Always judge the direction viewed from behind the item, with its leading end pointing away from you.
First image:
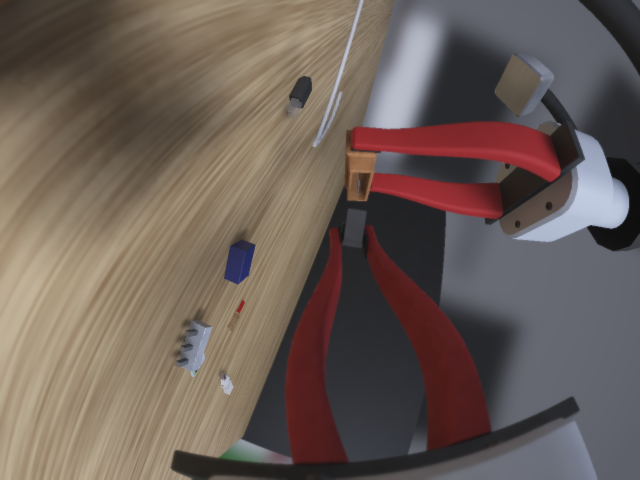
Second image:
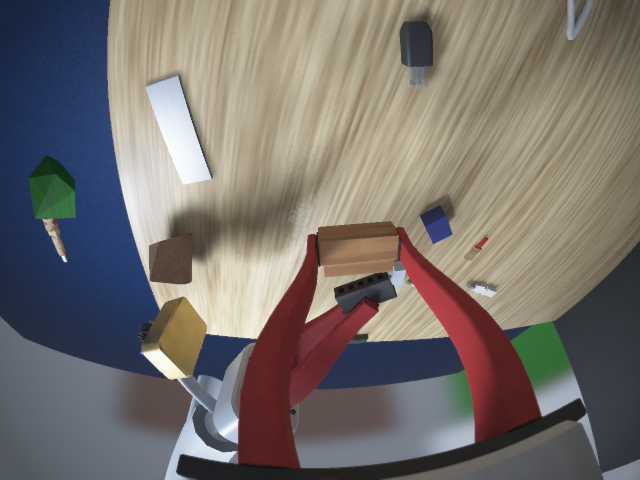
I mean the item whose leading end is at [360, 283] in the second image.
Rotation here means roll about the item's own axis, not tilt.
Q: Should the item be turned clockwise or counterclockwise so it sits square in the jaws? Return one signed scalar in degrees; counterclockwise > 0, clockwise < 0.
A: -4

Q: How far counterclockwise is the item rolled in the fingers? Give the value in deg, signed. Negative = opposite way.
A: 4
